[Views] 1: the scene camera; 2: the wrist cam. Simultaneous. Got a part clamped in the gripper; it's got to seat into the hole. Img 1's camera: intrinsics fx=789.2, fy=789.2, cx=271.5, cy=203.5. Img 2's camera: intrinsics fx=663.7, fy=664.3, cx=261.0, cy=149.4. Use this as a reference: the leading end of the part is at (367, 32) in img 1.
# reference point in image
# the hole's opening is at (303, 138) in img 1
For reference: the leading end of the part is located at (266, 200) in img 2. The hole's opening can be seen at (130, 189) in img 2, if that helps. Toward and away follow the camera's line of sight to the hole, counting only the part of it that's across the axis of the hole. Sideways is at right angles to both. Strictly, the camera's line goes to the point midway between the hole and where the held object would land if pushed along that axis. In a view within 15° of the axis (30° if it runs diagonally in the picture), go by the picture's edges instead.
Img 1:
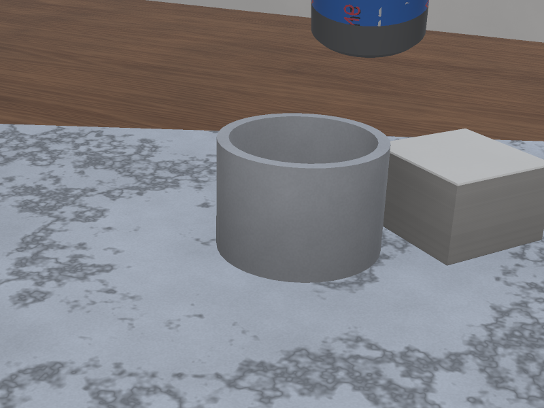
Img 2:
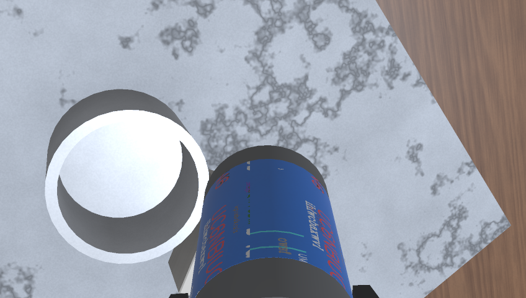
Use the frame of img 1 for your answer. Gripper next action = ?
Swing the part's back end 16.6° farther from the camera, pivoting on its leading end. Move the part 21.3 mm left and 39.6 mm closer to the camera. Then guide it straight in.
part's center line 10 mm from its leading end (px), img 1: (369, 8)
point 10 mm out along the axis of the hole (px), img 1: (304, 111)
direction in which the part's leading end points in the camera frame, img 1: [0.03, 0.77, 0.63]
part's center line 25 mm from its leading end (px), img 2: (267, 235)
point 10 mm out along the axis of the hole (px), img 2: (132, 197)
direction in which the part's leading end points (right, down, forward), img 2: [-0.02, -0.39, 0.92]
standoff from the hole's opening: 31.2 mm
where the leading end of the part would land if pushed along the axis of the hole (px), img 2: (243, 173)
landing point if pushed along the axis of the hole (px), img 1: (361, 110)
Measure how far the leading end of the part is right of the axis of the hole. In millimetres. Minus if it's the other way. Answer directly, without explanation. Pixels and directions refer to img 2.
41.4
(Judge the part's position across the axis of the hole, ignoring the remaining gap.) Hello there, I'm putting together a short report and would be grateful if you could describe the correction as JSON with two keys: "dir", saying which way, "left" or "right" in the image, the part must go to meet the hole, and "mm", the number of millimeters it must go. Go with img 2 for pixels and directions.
{"dir": "left", "mm": 41.4}
